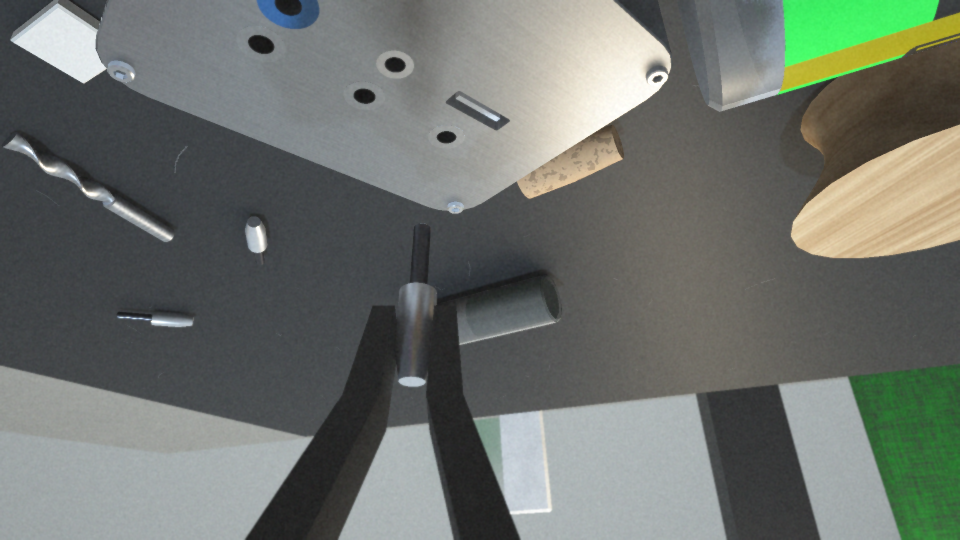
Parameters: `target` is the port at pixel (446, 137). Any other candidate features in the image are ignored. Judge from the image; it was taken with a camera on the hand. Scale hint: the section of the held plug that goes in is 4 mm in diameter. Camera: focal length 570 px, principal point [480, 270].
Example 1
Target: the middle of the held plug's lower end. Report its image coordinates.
[422, 226]
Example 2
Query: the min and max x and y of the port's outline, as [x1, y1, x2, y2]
[436, 130, 456, 143]
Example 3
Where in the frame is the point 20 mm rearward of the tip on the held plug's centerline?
[417, 300]
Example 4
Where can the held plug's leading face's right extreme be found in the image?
[428, 226]
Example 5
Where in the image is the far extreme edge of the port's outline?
[446, 143]
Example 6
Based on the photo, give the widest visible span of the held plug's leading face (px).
12 px
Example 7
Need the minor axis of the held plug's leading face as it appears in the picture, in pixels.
7 px
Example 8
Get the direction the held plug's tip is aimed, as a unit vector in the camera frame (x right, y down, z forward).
[0.00, -0.84, 0.54]
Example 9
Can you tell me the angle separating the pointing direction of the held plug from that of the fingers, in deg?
18°
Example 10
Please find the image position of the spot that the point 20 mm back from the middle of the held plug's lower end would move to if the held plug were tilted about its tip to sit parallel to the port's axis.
[423, 305]
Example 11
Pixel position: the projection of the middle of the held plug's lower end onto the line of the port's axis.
[448, 203]
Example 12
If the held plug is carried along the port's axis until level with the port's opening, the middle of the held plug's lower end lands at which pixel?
[421, 162]
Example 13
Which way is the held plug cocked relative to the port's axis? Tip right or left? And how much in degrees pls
right, 3°
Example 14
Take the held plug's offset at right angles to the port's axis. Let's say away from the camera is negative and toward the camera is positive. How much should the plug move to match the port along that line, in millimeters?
+10.0 mm
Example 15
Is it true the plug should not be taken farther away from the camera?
Yes
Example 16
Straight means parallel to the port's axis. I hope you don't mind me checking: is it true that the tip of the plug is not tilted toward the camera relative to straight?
Yes
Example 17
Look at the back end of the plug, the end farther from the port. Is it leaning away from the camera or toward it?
Toward it
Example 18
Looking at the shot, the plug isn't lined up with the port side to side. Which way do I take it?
Right
